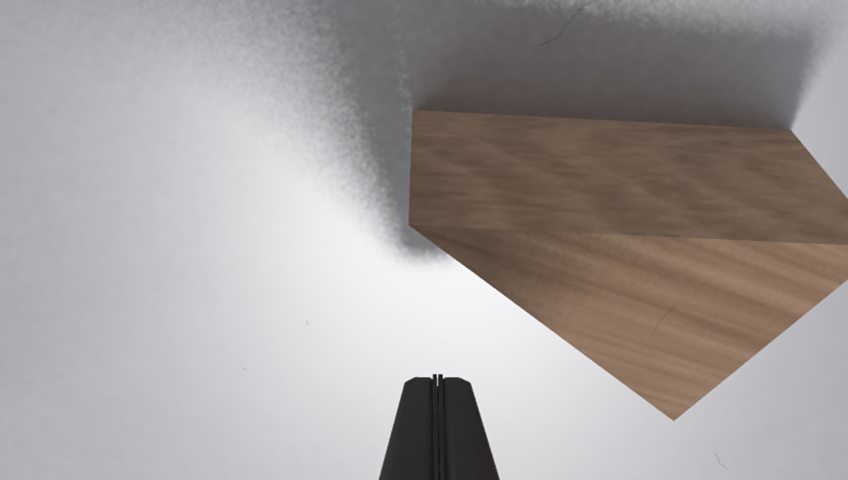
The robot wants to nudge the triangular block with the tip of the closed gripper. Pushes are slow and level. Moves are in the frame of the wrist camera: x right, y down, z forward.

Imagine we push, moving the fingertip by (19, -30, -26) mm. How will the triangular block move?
It slides, and turns clockwise by about 35° (seen from above).
